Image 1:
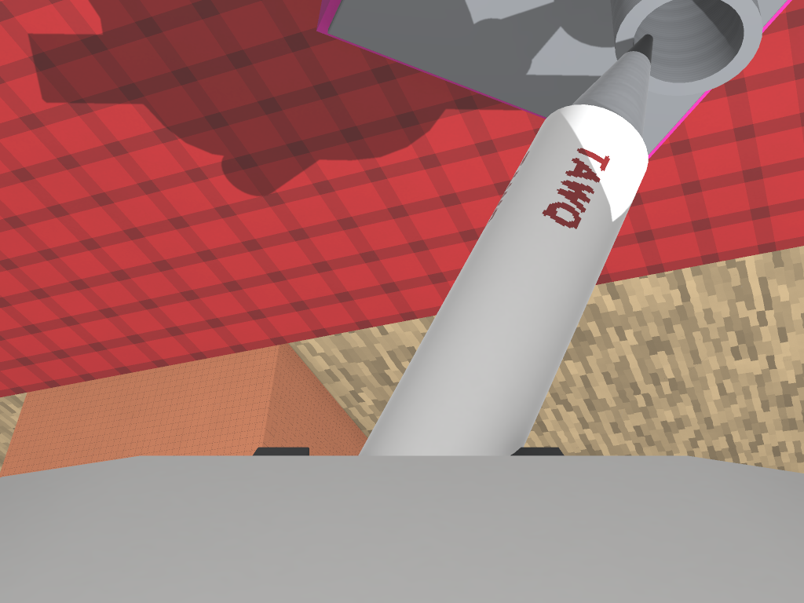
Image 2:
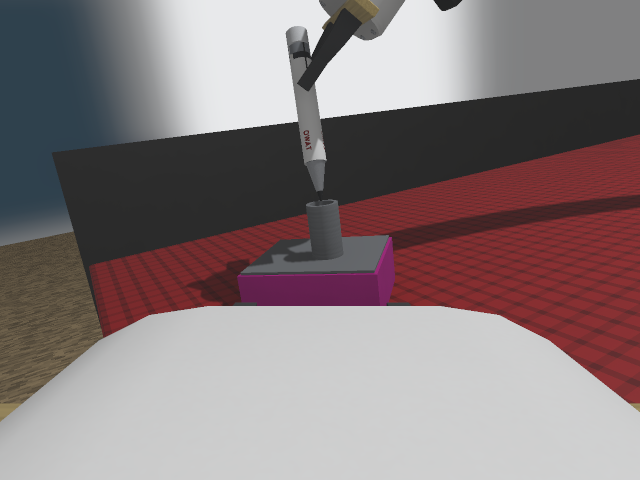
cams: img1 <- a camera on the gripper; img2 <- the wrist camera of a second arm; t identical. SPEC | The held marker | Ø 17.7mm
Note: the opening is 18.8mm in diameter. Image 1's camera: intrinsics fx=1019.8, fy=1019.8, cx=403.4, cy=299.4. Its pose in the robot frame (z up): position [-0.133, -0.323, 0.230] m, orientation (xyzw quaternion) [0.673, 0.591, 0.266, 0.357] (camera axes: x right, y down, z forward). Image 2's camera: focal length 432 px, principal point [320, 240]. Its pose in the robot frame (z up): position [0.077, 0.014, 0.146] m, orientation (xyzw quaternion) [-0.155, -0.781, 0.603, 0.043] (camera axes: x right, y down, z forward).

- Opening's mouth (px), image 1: [687, 41]
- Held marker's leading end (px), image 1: [648, 38]
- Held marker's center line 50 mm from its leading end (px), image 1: [551, 233]
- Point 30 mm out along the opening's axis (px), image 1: [707, 164]
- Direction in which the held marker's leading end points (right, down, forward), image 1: [0.42, -0.71, 0.56]
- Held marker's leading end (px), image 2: [321, 200]
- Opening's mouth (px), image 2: [321, 203]
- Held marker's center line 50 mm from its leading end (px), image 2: [312, 139]
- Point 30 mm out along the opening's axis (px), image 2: [317, 164]
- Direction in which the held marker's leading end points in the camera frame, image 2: [0.14, 0.99, -0.10]
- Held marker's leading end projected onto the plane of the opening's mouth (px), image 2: [321, 201]
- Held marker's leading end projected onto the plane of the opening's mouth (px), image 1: [647, 36]
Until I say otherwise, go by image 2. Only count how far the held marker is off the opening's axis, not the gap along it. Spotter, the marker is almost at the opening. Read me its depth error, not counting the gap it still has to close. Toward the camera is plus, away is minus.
-7.0 mm
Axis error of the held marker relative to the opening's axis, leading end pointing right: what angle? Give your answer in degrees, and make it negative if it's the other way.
1
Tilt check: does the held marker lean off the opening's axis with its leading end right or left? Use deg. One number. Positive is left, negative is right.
-1
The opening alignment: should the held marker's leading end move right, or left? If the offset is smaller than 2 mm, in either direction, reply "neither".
neither
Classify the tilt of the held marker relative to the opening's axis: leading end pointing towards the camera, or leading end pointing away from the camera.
Towards
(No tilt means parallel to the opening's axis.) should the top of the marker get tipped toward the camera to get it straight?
yes
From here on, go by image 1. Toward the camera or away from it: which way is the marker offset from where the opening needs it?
Toward
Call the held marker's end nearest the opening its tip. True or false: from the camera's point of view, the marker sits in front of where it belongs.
True
